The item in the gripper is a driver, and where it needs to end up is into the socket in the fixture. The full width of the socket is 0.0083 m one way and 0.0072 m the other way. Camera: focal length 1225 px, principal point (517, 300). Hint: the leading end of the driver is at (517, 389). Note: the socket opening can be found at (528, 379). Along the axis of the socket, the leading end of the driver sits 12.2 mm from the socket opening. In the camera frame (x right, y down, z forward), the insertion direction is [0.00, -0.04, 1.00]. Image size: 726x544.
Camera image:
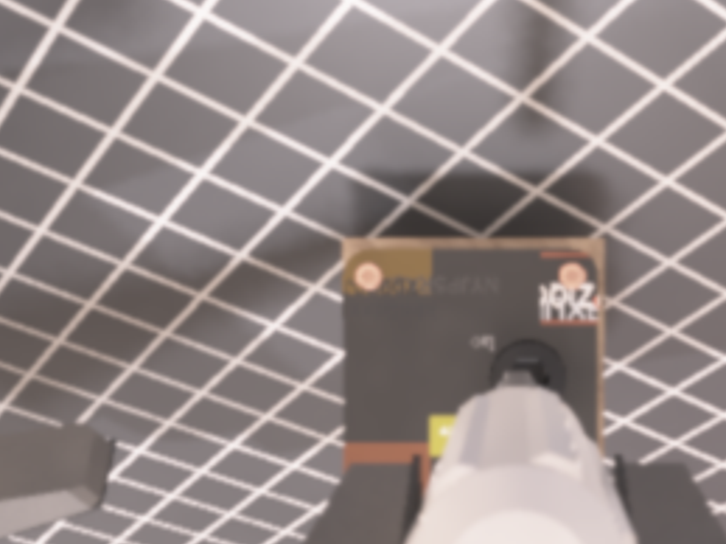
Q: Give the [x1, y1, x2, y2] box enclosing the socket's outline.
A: [508, 361, 547, 397]

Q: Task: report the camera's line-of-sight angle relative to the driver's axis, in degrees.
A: 6°

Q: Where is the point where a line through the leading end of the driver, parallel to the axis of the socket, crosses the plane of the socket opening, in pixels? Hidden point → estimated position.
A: (517, 382)

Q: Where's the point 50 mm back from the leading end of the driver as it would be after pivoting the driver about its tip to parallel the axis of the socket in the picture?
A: (517, 425)

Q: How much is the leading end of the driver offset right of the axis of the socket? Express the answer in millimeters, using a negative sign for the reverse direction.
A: -2

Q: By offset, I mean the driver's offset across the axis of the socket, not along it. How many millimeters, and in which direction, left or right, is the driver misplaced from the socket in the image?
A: 2 mm, left

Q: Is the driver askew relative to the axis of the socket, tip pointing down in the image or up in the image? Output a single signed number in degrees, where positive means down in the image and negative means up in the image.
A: 0
